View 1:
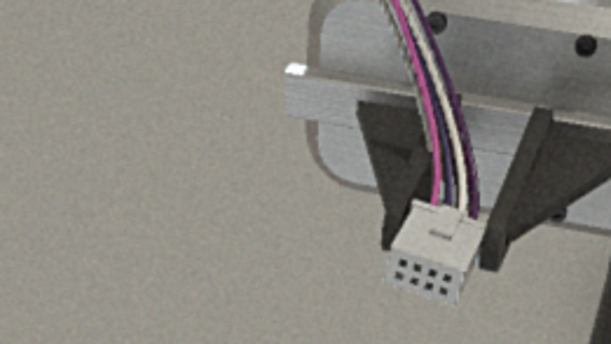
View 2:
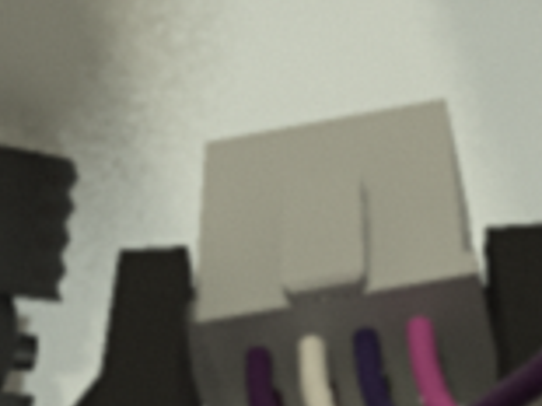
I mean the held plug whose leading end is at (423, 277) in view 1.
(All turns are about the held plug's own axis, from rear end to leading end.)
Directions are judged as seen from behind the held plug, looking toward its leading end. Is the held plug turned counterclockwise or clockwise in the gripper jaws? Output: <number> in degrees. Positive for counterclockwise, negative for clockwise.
9
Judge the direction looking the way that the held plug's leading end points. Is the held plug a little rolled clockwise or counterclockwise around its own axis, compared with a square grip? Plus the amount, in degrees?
9° counterclockwise
